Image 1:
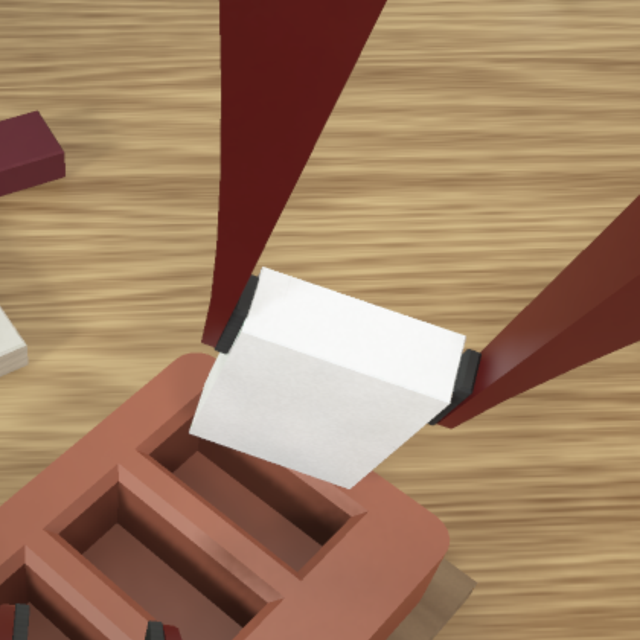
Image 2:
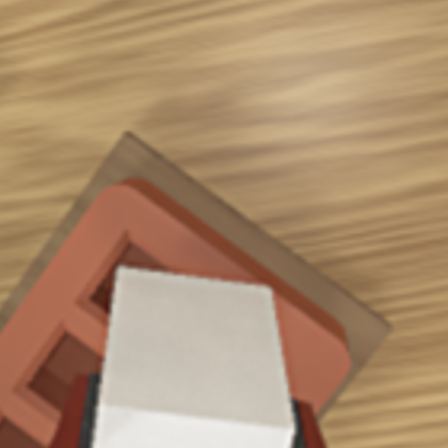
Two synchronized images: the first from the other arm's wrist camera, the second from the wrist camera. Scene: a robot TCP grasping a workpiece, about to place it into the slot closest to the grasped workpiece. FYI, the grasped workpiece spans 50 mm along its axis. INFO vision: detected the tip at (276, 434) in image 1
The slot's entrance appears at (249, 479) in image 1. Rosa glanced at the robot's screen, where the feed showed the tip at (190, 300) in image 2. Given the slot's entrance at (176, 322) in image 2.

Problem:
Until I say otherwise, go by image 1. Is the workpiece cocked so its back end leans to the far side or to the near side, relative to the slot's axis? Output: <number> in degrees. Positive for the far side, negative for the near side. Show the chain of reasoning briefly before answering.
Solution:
Tip at (276, 434)
30 mm back along its center line: (319, 379)
If it were straight, that would be at (300, 332)
The difference has a component of 36.8 px to the near side
At about 4.63 px/mm, that's 36.8 / 4.63 = 7.9 mm
Its back end leans asin(7.9 / 30) = 15° that way, so its tip points to the far side
Answer: -15

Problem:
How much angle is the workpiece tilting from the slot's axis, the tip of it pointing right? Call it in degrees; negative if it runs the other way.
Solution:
-9

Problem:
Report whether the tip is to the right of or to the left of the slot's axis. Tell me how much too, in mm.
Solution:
3.2 mm right

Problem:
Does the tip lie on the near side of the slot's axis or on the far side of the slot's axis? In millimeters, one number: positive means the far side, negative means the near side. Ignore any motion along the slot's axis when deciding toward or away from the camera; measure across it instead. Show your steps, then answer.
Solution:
Image 1: tip at (276, 434), slot at (249, 479)
Image 2: tip at (190, 300), slot at (176, 322)
Let g be the gap along the axis, d the offset away from image 1's camera, and s the offset to the right in image 1
s ≈ 3.2 mm
In image 1 it looks 9.4 mm out along the axis: 0.55 g + 0.84 d - 0.01 s = 9.4
In image 2 it looks -5.5 mm out along the axis: 0.26 g - 0.89 d - 0.37 s = -5.5
Solving: g = 6.7 mm, d = 6.8 mm
Answer: +6.8

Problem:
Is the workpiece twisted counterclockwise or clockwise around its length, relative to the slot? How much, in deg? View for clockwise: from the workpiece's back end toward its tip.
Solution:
26 deg counterclockwise

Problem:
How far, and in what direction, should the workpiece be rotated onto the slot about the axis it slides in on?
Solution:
26 degrees clockwise

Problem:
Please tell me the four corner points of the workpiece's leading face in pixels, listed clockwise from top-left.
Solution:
(205, 381), (363, 436), (349, 489), (188, 433)

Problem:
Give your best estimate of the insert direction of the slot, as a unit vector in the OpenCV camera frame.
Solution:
[0.01, 0.59, 0.81]

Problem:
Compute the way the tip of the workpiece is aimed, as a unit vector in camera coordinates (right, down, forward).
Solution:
[-0.07, 0.32, 0.95]

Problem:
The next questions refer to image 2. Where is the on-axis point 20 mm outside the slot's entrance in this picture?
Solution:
(162, 345)

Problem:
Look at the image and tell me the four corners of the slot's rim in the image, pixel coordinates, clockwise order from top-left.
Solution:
(128, 241), (267, 343), (222, 402), (85, 301)

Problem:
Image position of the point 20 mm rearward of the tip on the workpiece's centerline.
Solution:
(191, 350)

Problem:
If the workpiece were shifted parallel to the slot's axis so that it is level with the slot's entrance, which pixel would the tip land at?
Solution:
(194, 293)

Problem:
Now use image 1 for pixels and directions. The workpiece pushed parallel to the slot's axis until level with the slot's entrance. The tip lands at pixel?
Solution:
(271, 454)
